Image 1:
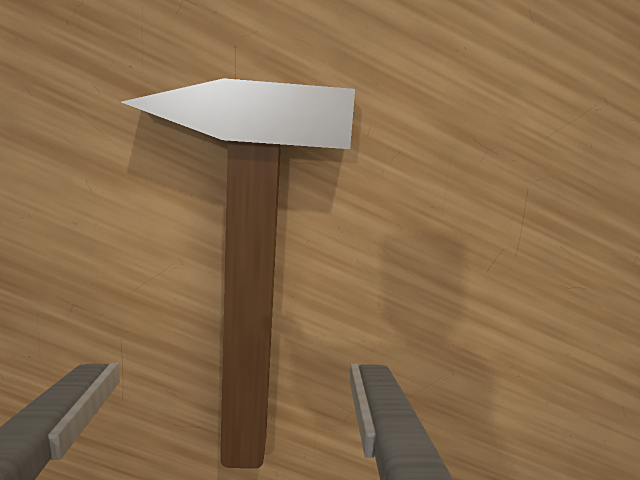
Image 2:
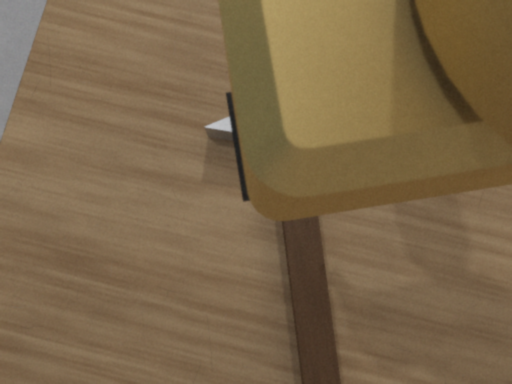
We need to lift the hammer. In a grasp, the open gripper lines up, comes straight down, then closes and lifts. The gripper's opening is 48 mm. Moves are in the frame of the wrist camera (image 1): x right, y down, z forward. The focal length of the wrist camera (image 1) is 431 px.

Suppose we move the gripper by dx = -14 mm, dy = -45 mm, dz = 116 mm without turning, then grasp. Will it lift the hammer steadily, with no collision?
Yes.
